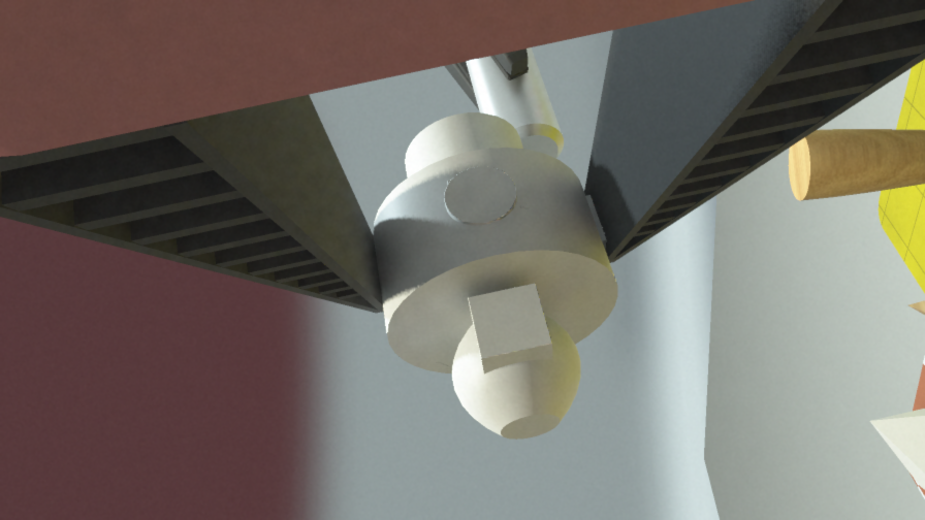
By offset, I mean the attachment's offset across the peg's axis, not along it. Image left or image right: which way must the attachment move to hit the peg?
Image right
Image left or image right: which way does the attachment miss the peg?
Image left
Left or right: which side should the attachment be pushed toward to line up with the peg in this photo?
right
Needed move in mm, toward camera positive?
-8 mm
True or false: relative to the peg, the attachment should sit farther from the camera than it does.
True
